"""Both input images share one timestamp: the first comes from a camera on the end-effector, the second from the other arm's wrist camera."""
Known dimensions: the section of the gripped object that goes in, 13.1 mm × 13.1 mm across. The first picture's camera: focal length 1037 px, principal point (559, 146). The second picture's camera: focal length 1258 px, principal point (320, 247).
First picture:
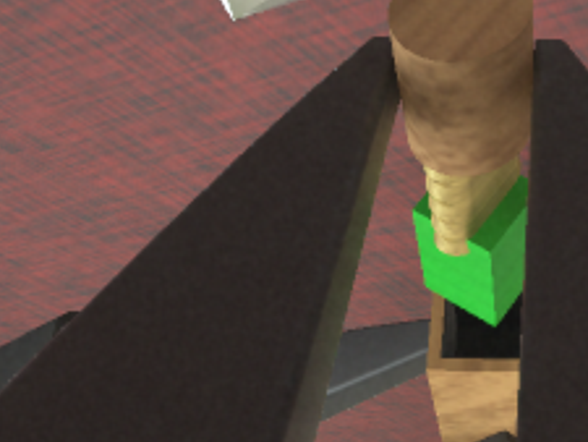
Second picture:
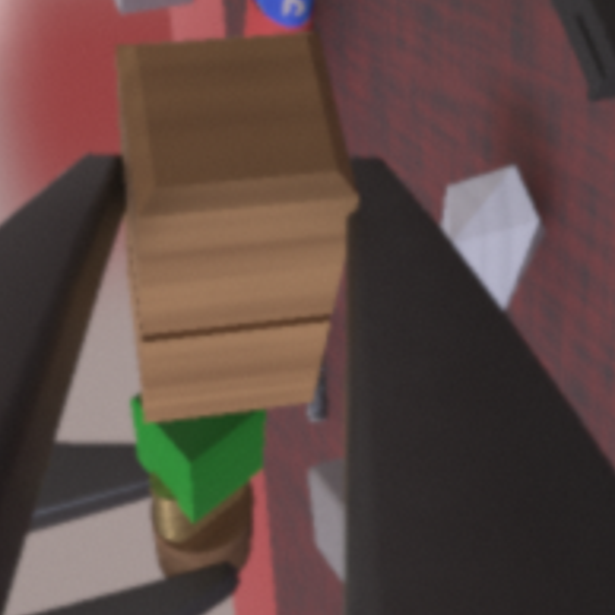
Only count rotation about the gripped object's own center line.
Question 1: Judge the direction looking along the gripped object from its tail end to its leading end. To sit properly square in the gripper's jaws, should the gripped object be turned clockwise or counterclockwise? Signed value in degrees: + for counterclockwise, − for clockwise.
31
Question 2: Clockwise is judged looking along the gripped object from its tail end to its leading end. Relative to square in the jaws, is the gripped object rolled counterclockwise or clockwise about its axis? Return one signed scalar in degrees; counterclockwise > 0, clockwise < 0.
-31
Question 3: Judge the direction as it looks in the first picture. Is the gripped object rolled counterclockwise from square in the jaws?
No
